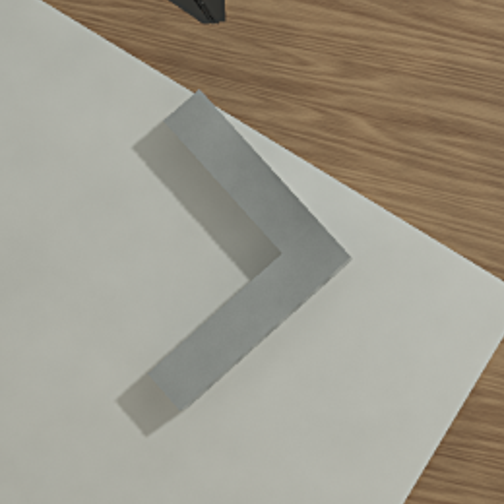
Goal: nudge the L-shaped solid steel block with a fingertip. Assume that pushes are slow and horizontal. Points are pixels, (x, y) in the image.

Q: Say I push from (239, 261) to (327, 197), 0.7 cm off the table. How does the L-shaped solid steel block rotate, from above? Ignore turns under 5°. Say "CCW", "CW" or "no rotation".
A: no rotation
